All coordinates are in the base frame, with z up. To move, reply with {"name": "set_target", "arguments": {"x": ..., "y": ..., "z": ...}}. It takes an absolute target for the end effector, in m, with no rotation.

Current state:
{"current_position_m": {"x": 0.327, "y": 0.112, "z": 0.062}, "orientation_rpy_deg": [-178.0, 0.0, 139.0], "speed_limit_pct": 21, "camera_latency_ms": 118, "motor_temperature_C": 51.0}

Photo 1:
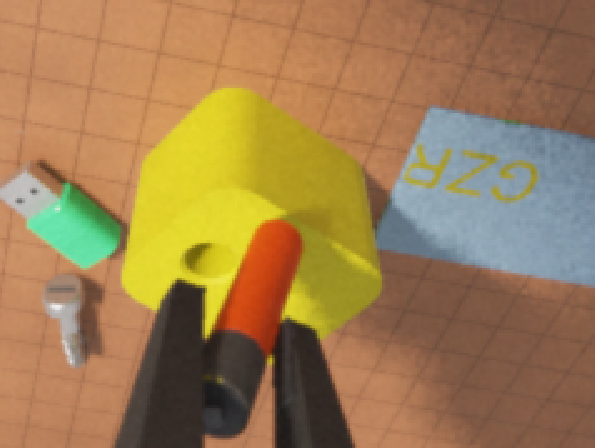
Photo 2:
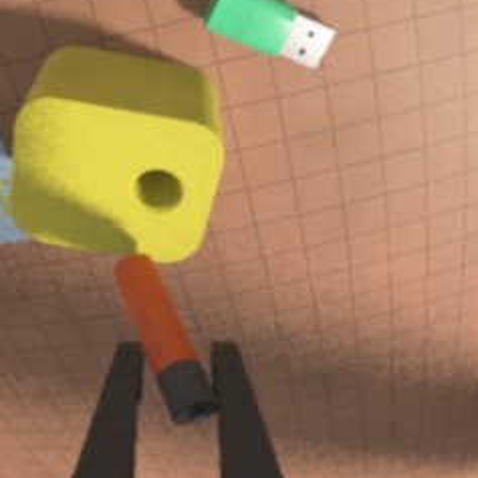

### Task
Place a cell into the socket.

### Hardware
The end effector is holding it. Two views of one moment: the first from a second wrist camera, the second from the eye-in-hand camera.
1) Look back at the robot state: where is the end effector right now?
{"x": 0.327, "y": 0.112, "z": 0.062}
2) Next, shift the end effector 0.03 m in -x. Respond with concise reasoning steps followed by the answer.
Now at {"x": 0.327, "y": 0.112, "z": 0.062}
Move by {"x": -0.030, "y": 0.000, "z": 0.000}
x: 0.327 - 0.030 = 0.297
y: 0.112 + 0.000 = 0.112
z: 0.062 + 0.000 = 0.062
So: {"name": "set_target", "arguments": {"x": 0.297, "y": 0.112, "z": 0.062}}
